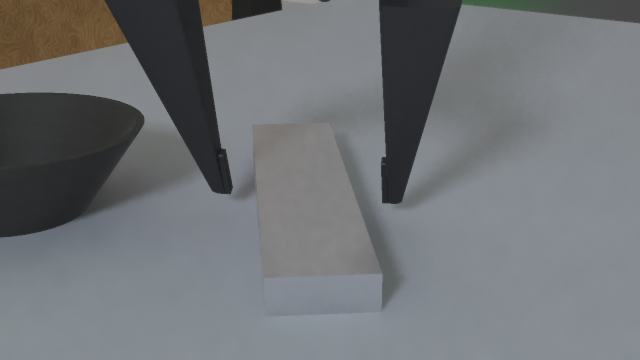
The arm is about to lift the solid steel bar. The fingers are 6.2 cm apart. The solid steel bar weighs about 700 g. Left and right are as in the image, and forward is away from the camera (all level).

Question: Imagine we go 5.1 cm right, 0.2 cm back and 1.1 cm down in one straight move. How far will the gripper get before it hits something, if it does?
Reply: About 1.0 cm
